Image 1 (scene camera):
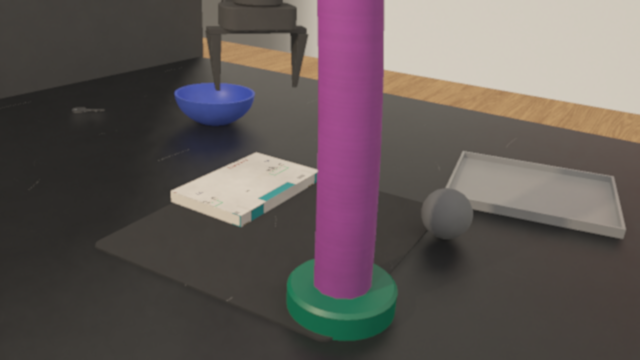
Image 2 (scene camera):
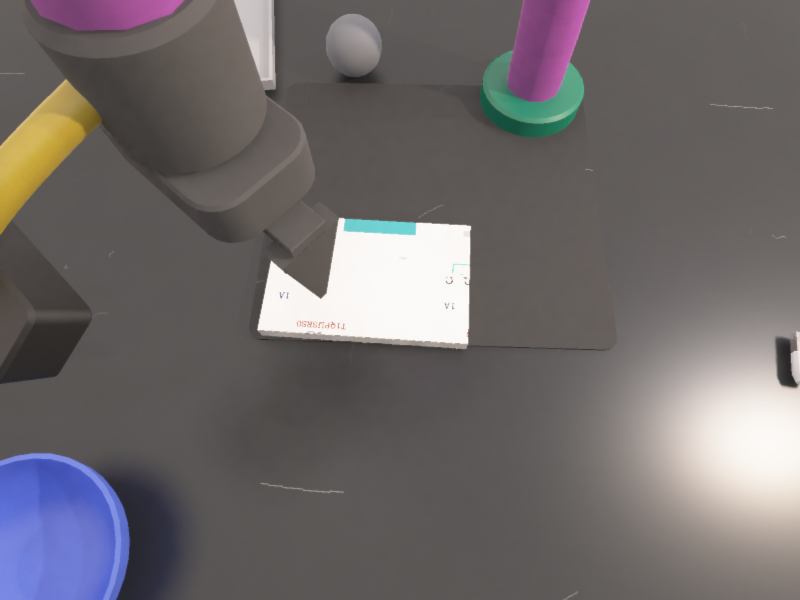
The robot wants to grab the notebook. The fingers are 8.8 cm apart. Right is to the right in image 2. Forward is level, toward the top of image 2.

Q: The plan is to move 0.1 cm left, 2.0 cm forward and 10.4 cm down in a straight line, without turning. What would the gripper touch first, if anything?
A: The notebook
